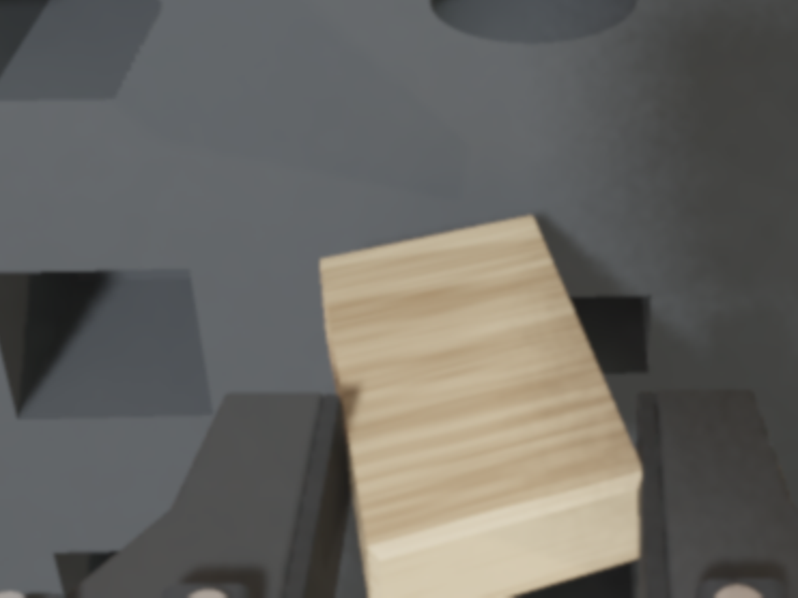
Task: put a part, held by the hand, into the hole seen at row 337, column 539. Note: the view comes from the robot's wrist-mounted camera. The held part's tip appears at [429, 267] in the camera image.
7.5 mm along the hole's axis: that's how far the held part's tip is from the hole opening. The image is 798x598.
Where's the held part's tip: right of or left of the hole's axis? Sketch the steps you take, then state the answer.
Tip at [429, 267], hole at [539, 337]
Gap along the axis ≈ 7.5 mm
Pushed straight in, it lands at [434, 219]
Its miss has a component of 110.6 px left
Scale that way ≈ 8.2 px/mm
Offset = 110.6 / 8.2 = 13.5 mm
Final answer: left
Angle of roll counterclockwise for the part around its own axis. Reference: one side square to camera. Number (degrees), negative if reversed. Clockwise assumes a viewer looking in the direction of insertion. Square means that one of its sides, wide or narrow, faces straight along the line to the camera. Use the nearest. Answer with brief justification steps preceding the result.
Across its tip, its midline runs from [330, 289] to [524, 247]
Square to the camera, that would run from [333, 303] to [522, 233]
So it's rolled about 10° clockwise
Final answer: -10
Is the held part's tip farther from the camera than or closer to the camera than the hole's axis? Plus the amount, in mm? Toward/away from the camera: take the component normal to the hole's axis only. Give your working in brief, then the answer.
Tip at [429, 267], hole at [539, 337]
Gap along the axis ≈ 7.5 mm
Pushed straight in, it lands at [434, 219]
Its miss has a component of 114.0 px closer to the camera
Scale that way ≈ 6.18 px/mm
Offset = 114.0 / 6.18 = 18.4 mm
Final answer: 18.4 mm closer
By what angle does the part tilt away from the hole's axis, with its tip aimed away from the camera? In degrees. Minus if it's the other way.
+8
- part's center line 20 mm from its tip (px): [466, 396]
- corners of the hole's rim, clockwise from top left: [425, 299], [651, 295], [648, 373], [430, 378]
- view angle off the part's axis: 39°
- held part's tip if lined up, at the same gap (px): [538, 388]
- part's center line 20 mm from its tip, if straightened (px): [412, 422]
